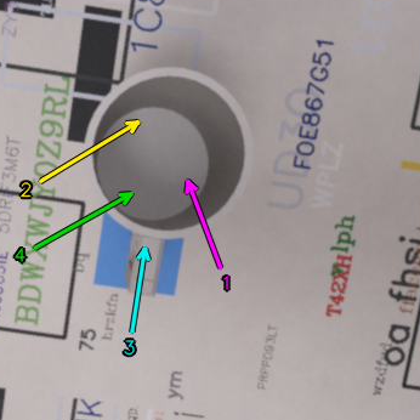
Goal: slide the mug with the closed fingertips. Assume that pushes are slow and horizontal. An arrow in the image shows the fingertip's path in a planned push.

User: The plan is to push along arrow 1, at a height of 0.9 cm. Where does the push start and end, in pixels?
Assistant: From (220, 267) to (188, 181)

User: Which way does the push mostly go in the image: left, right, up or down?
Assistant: up

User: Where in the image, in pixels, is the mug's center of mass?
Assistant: (155, 173)

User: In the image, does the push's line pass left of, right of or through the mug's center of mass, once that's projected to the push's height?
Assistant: Right of it

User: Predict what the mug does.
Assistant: It slides, and turns counterclockwise by about 15° (seen from above).
